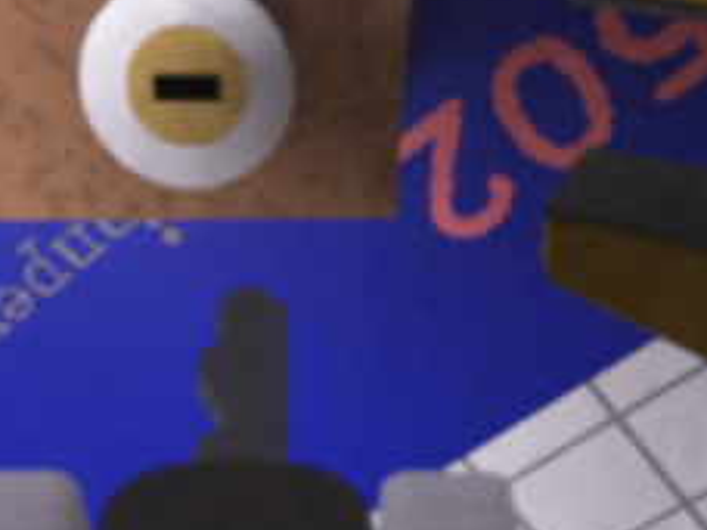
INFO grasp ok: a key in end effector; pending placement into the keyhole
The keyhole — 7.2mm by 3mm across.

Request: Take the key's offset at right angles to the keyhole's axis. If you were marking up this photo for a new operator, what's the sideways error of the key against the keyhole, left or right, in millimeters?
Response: Right, 6.8 mm

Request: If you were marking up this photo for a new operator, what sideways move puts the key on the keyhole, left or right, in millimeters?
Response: Left, 6.8 mm

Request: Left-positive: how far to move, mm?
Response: 6.8 mm

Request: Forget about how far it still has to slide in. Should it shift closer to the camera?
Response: No

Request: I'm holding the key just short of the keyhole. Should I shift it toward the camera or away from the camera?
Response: I should shift it away from the camera.

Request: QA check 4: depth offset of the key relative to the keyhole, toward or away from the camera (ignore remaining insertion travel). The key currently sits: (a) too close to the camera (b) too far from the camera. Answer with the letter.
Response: a
